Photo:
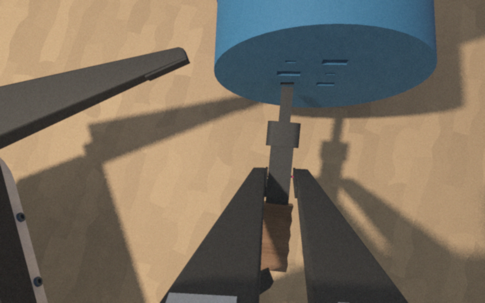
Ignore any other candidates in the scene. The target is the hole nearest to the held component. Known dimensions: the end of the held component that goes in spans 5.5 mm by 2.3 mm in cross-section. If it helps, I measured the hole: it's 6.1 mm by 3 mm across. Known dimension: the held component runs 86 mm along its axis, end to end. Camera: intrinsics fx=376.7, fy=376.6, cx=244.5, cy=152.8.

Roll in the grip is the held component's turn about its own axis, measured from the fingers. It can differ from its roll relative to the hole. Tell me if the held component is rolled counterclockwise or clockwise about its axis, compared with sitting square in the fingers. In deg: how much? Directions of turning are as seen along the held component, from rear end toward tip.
Can't tell exactly from this view: probably between 5° clockwise and 35° counterclockwise. A closer look or another angle would help.
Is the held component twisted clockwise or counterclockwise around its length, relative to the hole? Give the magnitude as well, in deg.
Hard to tell from this view: somewhere between 7° clockwise and 33° counterclockwise. A closer look or another angle would help.
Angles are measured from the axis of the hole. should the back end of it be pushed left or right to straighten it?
right
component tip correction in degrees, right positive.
-4
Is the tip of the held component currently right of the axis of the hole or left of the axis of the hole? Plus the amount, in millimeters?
Right, 0.2 mm
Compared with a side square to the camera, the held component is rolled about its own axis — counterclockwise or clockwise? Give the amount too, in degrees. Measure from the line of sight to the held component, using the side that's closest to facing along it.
Hard to tell from this view: probably between 36° clockwise and 4° counterclockwise. A closer look or another angle would help.
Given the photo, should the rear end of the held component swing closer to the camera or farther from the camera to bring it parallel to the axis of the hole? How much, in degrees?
Closer, 10°
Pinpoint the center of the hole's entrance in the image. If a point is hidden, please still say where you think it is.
(287, 83)
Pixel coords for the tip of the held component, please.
(287, 87)
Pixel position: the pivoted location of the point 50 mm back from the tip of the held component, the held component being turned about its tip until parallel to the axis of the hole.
(285, 193)
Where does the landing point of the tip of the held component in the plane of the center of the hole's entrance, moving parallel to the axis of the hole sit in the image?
(287, 82)
